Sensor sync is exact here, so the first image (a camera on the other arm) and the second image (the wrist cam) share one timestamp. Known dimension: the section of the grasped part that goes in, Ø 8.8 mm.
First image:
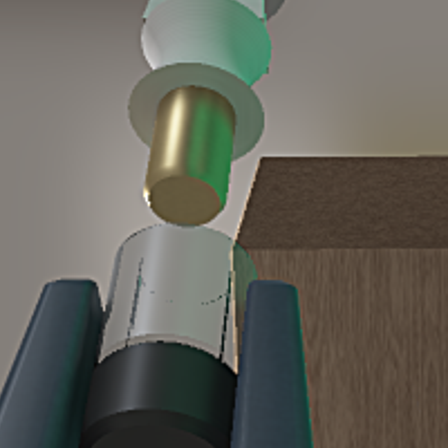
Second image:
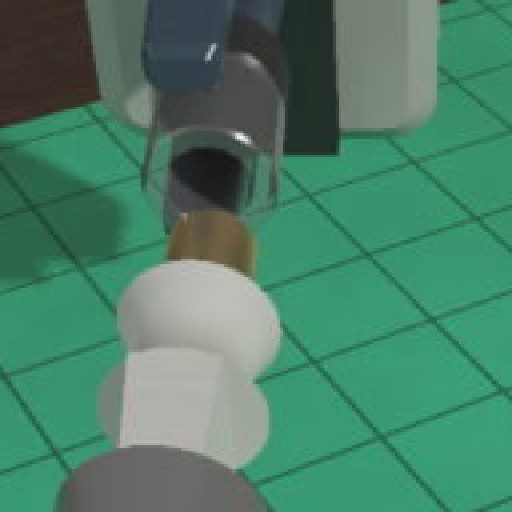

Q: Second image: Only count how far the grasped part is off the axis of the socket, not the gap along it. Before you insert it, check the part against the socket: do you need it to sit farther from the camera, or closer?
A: Farther
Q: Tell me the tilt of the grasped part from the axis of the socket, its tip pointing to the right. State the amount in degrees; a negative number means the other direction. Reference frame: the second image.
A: 1
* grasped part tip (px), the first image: (184, 201)
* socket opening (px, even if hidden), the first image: (186, 271)
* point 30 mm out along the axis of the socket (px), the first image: (213, 80)
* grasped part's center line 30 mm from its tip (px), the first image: (210, 23)
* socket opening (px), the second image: (209, 187)
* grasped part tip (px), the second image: (214, 242)
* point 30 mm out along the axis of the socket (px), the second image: (182, 375)
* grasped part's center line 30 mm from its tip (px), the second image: (177, 447)
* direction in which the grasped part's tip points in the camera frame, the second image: [0.02, -0.75, 0.67]
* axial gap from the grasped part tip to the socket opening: 11.7 mm
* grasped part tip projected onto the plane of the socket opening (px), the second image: (223, 174)
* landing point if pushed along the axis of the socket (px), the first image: (172, 282)
